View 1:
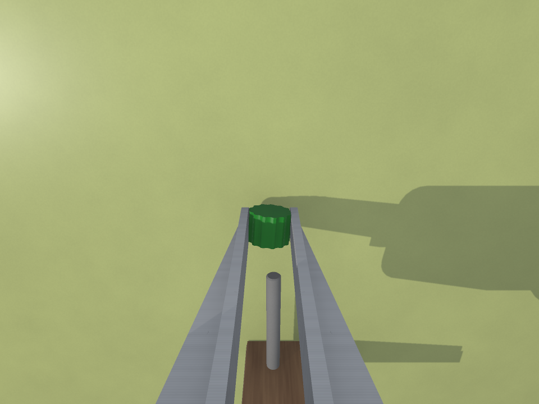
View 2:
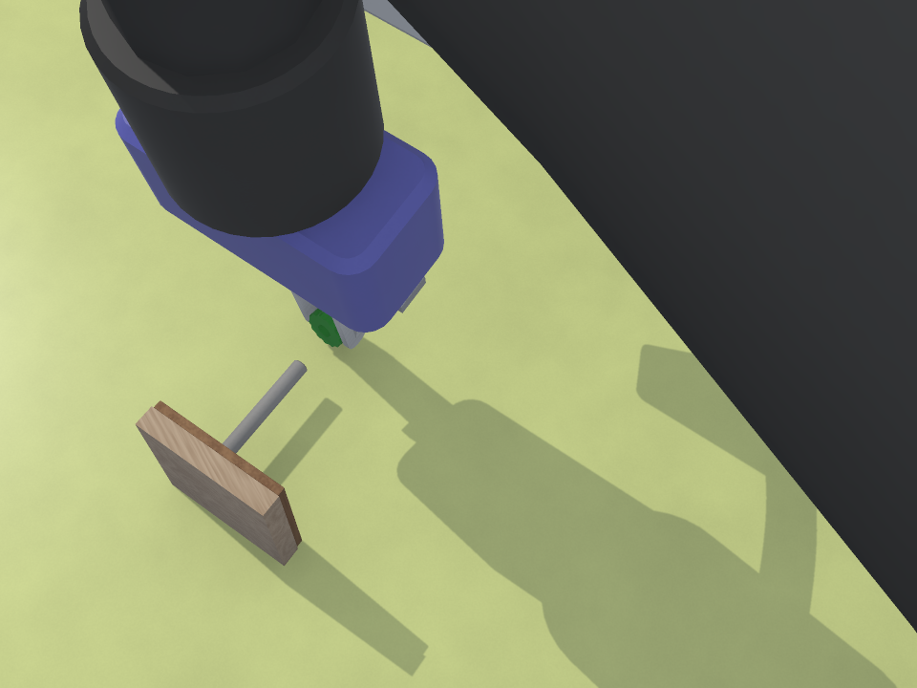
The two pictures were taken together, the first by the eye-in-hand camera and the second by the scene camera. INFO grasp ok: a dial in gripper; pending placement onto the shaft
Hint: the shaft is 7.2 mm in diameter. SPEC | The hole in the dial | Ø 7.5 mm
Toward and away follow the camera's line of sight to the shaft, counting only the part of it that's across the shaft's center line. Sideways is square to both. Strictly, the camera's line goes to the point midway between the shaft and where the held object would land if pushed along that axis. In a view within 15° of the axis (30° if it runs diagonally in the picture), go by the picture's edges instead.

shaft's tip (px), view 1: [273, 275]
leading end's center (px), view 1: [268, 239]
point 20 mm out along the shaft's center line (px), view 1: [273, 238]
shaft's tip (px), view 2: [301, 364]
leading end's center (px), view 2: [324, 331]
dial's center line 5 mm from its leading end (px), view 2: [331, 324]
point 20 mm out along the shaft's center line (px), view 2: [329, 332]
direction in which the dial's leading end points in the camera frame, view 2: [-0.62, 0.63, -0.47]
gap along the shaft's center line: 19.2 mm
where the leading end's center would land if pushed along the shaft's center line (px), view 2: [297, 362]
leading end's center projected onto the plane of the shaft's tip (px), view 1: [268, 275]
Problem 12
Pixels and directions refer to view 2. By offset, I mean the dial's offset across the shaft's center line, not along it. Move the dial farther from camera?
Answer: No
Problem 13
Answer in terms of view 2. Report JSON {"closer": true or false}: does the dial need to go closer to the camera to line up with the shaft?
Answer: {"closer": true}
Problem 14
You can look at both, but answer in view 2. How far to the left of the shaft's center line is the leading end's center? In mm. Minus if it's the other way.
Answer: 2.2
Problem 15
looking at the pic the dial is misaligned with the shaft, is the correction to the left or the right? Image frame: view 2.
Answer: to the right
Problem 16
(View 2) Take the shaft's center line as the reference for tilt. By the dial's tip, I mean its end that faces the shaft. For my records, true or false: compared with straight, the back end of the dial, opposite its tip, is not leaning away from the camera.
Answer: False
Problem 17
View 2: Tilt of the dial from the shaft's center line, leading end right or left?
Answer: left
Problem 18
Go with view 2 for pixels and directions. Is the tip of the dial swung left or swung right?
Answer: It's swung left.
